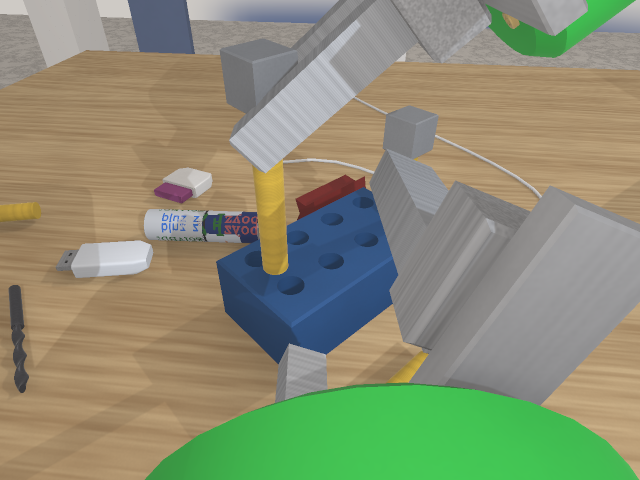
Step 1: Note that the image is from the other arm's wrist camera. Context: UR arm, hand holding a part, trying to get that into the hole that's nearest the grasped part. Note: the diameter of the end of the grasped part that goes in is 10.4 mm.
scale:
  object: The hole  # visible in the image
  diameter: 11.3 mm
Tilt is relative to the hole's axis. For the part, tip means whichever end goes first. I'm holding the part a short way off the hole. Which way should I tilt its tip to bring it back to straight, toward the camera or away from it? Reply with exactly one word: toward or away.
toward

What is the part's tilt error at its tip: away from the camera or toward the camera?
The tip is off by 3° away from the camera.

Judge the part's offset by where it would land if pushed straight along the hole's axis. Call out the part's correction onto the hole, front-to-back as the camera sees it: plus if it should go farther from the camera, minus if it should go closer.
-5.5 mm

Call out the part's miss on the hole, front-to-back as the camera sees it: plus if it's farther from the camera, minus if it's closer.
+5.5 mm

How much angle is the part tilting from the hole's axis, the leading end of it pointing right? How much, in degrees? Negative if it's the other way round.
0

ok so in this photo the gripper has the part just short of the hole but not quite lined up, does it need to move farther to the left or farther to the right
farther to the right

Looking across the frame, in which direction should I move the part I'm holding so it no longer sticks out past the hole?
To the right.

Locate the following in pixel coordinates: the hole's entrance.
[290, 285]

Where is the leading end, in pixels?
[275, 265]

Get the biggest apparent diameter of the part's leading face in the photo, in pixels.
25 px

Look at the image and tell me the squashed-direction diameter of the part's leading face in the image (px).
17 px

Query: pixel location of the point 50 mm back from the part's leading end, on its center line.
[267, 158]

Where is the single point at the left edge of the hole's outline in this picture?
[277, 286]

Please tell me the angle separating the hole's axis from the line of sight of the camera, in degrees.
47 degrees

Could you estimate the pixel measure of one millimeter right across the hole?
2.4

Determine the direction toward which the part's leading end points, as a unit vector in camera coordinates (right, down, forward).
[-0.01, 0.76, 0.65]

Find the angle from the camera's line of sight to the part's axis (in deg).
46 degrees

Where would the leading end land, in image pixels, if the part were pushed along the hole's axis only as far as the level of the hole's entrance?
[276, 277]

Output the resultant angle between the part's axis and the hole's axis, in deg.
3 degrees
